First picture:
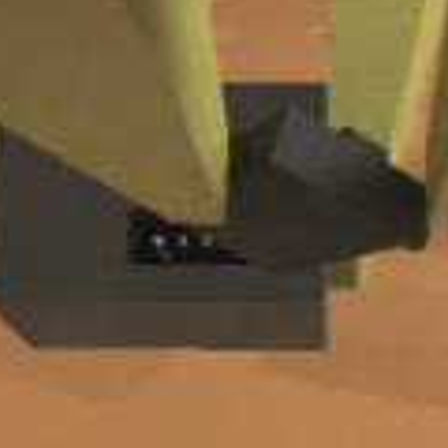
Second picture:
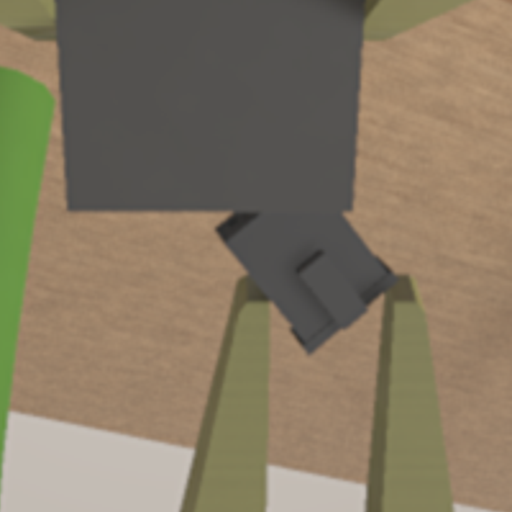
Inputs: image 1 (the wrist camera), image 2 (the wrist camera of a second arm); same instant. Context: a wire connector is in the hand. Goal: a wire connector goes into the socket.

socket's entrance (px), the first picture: (206, 237)
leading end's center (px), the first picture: (220, 219)
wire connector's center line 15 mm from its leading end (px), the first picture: (307, 193)
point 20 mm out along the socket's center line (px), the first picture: (191, 187)
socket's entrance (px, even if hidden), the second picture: (248, 145)
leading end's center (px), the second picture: (261, 199)
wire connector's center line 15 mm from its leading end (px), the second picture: (318, 272)
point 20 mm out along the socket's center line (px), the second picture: (246, 269)
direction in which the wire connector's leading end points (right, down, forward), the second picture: [-0.56, -0.75, -0.35]
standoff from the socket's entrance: 8.5 mm
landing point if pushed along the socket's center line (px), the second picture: (262, 145)
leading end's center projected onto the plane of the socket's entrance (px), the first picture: (225, 239)

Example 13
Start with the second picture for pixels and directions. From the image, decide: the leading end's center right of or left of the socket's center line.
right

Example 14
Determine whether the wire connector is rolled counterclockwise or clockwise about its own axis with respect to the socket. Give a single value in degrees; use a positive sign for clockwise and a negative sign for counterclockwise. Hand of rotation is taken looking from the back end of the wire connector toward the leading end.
19

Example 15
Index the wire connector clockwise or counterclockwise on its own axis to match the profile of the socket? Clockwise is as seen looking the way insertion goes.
counterclockwise

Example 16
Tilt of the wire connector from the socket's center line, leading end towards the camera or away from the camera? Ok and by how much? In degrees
4 degrees towards

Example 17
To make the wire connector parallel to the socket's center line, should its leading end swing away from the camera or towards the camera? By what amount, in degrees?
4 degrees away

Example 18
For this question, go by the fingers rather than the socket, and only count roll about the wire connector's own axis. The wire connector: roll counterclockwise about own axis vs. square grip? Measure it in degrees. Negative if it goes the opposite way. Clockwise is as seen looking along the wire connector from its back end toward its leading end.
-20

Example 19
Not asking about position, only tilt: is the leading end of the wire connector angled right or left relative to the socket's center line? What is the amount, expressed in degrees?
34 degrees left

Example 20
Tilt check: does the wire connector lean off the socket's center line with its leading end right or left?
left

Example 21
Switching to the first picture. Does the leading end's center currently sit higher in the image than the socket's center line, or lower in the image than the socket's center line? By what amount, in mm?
0.2 mm lower

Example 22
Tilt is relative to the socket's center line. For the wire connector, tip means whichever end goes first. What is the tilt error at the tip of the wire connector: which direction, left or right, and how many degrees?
Left, 34°

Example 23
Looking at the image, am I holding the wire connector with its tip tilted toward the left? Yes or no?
Yes
